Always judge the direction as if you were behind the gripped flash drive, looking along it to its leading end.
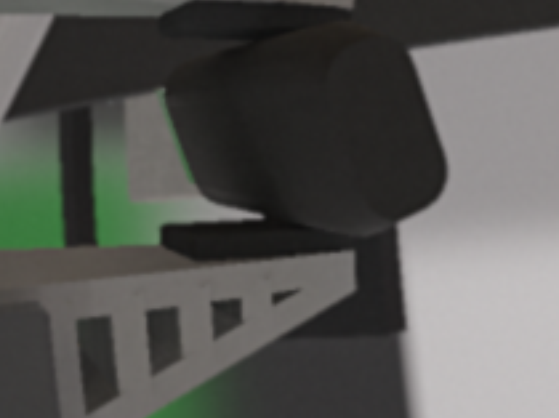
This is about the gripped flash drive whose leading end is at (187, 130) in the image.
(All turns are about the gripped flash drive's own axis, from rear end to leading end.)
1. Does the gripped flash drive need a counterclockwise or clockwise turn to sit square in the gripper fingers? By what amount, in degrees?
21.7° clockwise
